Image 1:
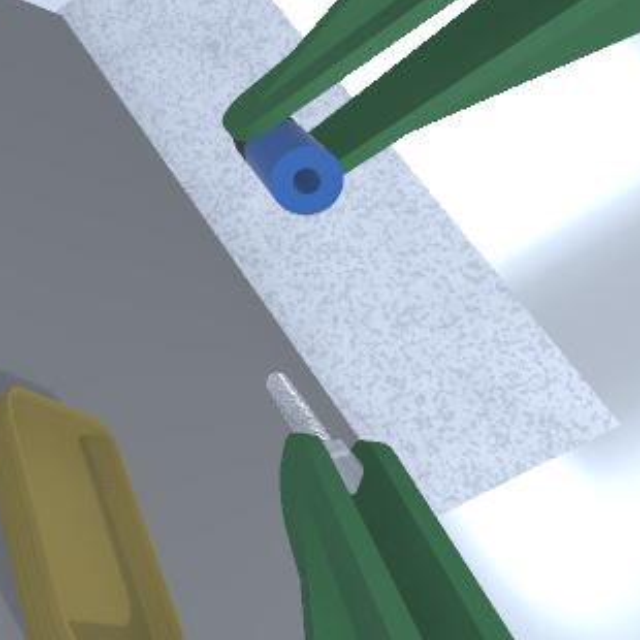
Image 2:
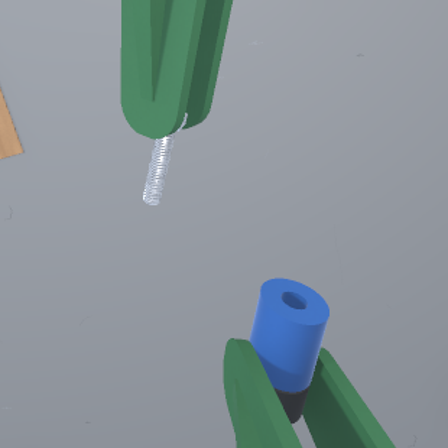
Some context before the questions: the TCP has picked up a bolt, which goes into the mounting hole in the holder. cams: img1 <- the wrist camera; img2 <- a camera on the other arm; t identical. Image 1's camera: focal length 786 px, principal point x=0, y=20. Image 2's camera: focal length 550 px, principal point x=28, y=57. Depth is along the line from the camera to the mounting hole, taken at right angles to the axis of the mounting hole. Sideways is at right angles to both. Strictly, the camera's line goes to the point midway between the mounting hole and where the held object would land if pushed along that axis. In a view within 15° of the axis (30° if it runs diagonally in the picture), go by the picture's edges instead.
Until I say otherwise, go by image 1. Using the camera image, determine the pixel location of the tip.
x=277, y=383
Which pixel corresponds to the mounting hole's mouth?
x=307, y=181
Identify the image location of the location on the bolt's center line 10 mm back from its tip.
x=301, y=418
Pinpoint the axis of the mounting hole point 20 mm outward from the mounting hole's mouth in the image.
x=358, y=236
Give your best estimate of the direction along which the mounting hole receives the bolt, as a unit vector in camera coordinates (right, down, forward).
[0.04, -0.17, 0.98]
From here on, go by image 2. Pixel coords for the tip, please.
x=151, y=200
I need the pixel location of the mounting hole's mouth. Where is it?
x=294, y=300
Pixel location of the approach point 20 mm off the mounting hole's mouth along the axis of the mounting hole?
x=318, y=205
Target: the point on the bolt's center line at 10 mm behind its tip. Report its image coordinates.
x=159, y=163
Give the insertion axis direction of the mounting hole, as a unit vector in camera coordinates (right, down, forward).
[-0.05, 0.95, 0.32]
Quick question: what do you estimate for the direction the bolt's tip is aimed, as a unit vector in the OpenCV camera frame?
[-0.08, 0.91, 0.41]
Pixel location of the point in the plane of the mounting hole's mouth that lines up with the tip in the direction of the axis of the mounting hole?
x=149, y=210
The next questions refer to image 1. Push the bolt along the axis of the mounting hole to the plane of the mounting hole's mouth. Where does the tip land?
x=272, y=372
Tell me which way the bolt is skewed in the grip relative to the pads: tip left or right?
Left
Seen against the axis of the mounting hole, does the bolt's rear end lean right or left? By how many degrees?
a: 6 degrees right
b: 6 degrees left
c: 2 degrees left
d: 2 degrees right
a
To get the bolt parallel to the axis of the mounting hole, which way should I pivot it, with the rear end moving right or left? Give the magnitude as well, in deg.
Left, 6 degrees
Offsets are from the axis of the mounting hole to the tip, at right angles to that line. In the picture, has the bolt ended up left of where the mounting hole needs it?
Yes
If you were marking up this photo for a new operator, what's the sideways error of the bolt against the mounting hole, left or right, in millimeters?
Left, 21.6 mm
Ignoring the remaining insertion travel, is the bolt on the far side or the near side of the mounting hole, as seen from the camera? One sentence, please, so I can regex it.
It is on the far side.
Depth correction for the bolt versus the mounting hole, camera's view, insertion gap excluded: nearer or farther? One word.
nearer
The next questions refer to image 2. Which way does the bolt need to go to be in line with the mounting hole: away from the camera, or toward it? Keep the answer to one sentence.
It needs to go toward the camera.
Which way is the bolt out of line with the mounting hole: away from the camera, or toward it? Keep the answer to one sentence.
It is out of line away from the camera.
